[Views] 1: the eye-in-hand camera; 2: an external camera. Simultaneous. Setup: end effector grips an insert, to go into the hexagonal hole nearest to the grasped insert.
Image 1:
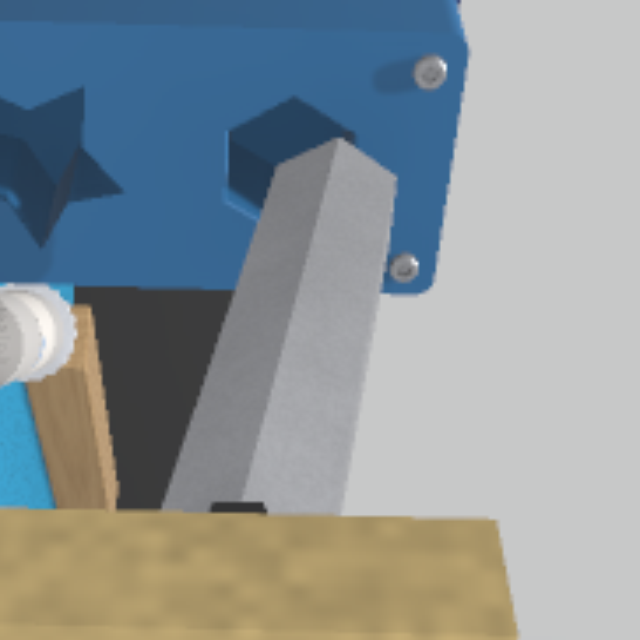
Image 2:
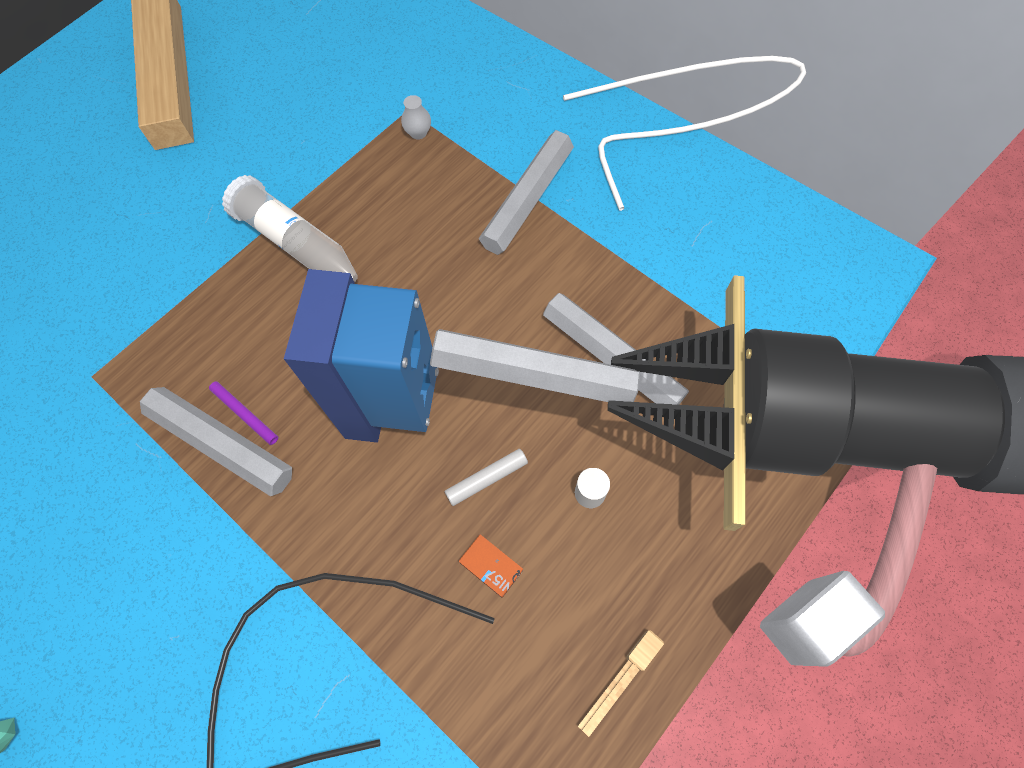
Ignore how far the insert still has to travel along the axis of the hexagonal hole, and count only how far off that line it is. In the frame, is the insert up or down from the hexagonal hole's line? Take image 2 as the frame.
It's up from the line in the frame.
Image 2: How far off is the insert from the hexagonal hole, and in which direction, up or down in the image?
2.6 mm up
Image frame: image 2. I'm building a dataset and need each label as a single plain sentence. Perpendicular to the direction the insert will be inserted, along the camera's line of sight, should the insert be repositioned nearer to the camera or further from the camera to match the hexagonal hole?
It should be repositioned further from the camera.
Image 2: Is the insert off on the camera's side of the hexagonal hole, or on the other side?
the camera's side
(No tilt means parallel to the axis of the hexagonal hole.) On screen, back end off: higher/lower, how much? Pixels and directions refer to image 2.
Lower, 6°
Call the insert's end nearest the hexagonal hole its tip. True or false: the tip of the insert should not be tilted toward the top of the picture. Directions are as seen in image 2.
True
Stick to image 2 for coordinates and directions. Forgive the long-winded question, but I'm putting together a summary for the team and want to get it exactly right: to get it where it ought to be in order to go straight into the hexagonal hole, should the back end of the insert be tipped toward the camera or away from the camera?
Toward
